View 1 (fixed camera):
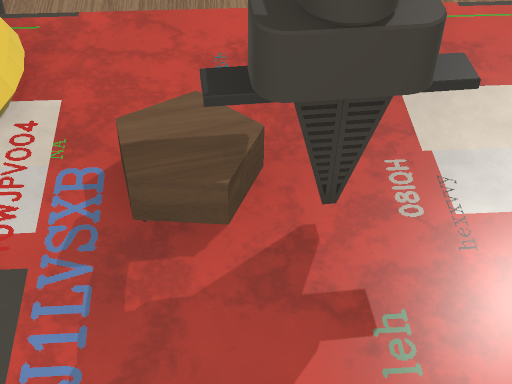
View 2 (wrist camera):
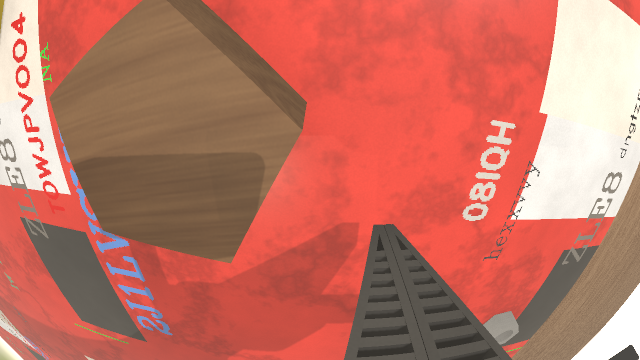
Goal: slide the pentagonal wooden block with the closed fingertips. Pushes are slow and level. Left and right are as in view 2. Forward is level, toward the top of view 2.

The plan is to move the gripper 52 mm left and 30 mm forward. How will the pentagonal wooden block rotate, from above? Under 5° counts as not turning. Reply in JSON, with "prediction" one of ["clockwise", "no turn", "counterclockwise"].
{"prediction": "no turn"}
